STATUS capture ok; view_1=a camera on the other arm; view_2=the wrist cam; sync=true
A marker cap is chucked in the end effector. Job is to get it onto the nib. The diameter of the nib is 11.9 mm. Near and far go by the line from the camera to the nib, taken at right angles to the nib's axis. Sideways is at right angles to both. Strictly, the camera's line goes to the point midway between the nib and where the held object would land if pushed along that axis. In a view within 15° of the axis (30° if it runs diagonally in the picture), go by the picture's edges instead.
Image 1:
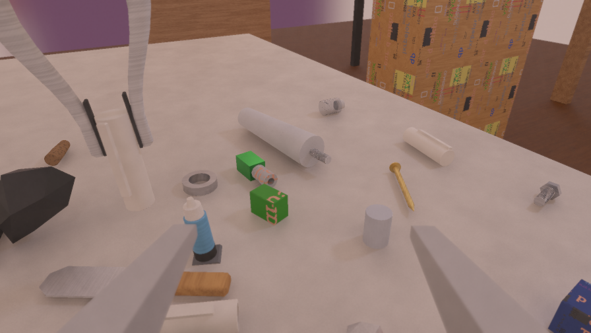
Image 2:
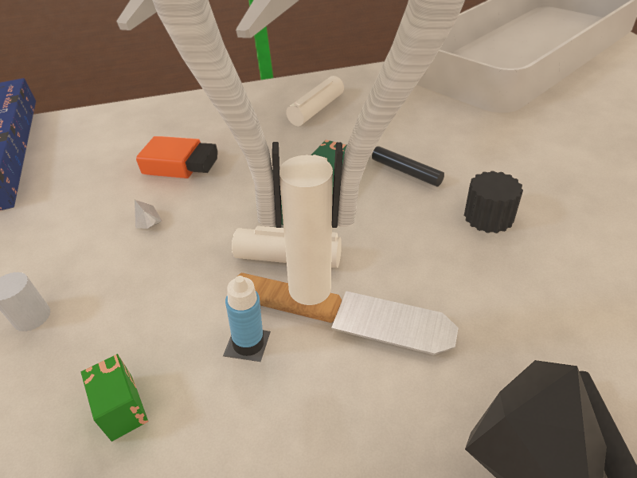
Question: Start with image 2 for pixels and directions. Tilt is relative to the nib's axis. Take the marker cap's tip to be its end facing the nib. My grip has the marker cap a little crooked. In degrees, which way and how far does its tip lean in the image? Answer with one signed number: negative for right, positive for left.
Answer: -2°
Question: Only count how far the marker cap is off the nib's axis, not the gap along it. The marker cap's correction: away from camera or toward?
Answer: Away from the camera.
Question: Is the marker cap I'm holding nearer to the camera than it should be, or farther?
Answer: It's nearer than it should be.
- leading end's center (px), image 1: (140, 203)
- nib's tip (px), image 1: (189, 198)
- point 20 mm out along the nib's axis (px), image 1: (181, 169)
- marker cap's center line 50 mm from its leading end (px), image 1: (114, 125)
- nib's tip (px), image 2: (239, 279)
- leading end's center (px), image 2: (309, 288)
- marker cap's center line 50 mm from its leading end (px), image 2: (306, 186)
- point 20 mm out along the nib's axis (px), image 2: (234, 243)
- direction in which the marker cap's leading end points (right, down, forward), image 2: [0.01, 0.71, 0.70]
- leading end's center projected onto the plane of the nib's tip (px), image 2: (309, 291)
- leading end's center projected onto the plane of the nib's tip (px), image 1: (141, 205)
